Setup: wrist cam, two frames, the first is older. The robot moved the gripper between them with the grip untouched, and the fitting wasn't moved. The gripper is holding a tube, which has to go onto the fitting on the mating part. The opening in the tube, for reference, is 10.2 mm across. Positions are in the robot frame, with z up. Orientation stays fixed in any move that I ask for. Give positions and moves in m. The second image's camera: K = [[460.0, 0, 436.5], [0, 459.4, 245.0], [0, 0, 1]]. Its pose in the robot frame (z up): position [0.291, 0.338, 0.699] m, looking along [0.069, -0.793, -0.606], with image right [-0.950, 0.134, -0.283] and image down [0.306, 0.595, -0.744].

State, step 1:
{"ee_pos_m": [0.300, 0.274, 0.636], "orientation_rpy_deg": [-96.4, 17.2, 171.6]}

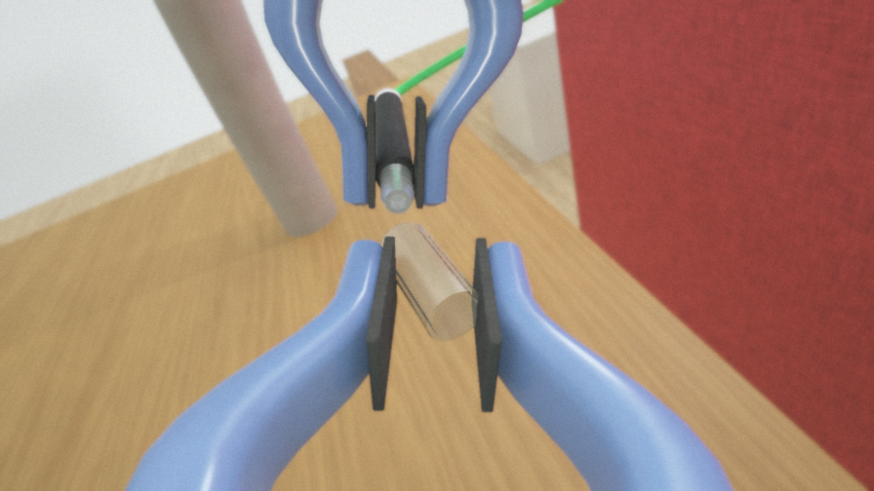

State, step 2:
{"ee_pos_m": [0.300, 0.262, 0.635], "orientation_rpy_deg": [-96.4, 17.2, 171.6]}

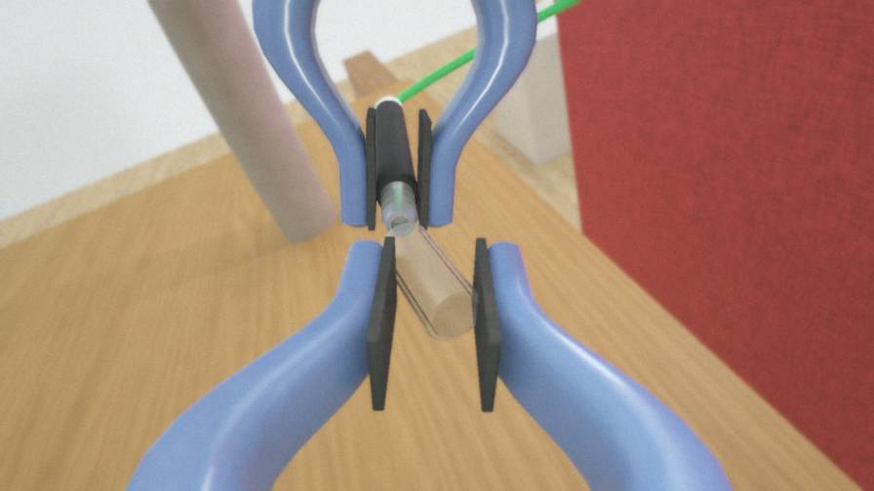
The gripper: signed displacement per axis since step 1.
[0.000, -0.012, -0.001]
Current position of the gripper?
[0.300, 0.262, 0.635]
